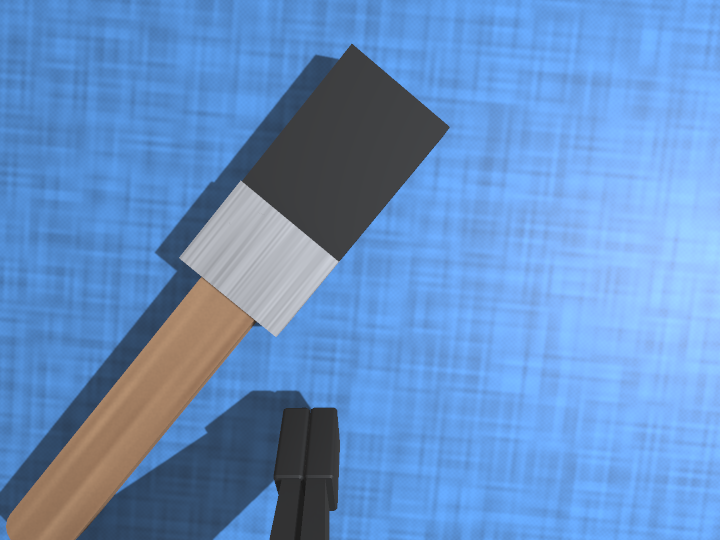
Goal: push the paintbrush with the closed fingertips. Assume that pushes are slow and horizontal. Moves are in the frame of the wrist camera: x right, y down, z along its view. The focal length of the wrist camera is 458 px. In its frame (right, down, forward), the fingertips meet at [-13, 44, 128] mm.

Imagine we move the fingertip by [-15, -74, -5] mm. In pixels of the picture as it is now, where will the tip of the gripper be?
[254, 158]

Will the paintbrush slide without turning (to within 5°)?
No.
